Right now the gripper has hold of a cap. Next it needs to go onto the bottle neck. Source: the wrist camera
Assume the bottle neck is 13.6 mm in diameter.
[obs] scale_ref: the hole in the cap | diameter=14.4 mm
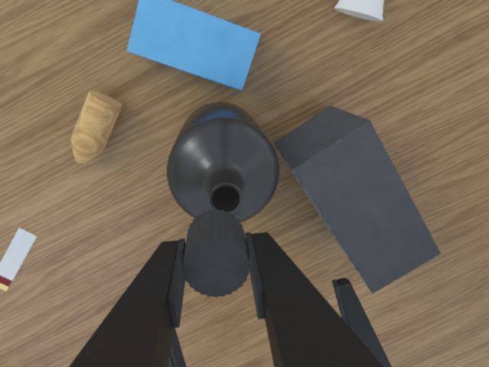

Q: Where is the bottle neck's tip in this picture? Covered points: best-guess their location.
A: (226, 199)
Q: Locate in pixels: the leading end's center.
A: (216, 235)
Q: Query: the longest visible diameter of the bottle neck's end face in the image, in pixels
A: 34 px
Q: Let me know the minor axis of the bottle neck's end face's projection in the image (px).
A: 32 px
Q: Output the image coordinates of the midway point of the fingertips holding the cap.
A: (216, 247)
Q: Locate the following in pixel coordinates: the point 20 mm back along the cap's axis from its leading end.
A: (216, 266)
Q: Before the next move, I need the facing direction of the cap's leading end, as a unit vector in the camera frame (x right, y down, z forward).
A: [-0.08, -0.31, 0.95]
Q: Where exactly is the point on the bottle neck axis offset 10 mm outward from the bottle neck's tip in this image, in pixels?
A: (226, 208)
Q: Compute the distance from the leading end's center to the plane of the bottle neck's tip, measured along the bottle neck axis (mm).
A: 23.1 mm
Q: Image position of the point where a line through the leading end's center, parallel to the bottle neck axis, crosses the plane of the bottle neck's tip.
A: (215, 210)
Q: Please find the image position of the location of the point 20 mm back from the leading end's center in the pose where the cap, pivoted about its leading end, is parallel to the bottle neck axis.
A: (216, 266)
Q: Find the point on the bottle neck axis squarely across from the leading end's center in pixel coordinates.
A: (228, 223)
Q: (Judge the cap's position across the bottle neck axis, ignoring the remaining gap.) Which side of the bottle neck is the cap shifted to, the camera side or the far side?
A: The far side, 4.3 mm.
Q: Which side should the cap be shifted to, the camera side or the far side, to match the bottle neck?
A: The camera side, 4.3 mm.
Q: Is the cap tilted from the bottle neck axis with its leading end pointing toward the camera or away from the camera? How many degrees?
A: 0 deg
